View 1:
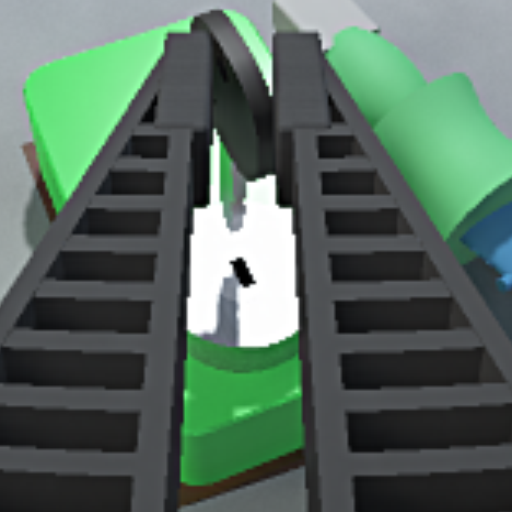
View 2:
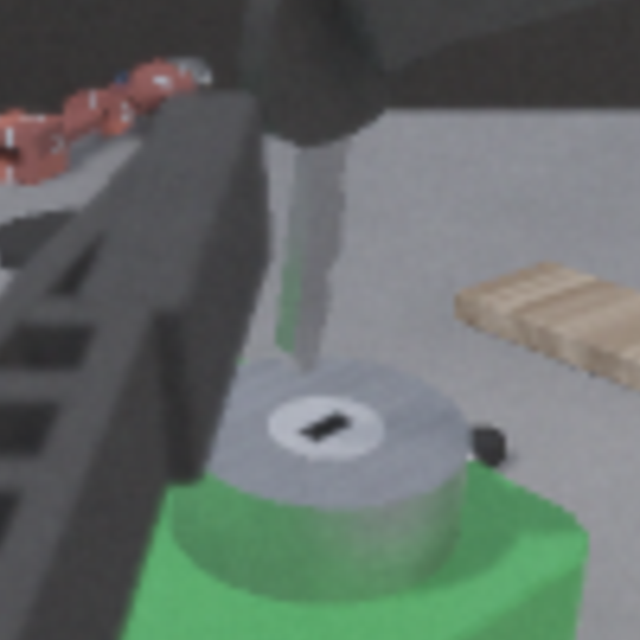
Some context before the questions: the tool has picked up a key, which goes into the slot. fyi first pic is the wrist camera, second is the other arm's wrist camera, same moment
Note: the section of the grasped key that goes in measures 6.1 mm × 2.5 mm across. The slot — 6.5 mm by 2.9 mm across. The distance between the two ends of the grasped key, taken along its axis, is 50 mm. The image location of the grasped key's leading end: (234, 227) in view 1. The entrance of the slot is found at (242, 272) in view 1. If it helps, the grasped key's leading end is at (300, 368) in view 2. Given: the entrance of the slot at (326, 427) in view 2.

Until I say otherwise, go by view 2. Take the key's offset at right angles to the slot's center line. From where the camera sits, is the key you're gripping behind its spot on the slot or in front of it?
In front

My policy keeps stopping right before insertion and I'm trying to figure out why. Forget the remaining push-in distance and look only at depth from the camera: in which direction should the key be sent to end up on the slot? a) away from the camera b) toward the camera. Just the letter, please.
a

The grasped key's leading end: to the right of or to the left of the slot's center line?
Left

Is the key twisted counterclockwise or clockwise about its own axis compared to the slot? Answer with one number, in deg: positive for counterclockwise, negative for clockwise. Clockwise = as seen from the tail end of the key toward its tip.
1

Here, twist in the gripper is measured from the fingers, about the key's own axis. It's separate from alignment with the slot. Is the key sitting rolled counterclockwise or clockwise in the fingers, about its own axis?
Counterclockwise
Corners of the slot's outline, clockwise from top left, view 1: (228, 260), (243, 255), (257, 283), (242, 289)
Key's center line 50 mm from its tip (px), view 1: (232, 43)
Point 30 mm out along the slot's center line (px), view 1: (242, 180)
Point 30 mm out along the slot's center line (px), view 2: (358, 160)
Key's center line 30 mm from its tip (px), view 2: (332, 93)
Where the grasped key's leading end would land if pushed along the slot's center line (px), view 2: (291, 441)
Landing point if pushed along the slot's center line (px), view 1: (235, 251)

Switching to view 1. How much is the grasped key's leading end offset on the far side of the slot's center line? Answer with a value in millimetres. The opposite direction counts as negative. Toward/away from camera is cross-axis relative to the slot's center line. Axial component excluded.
4
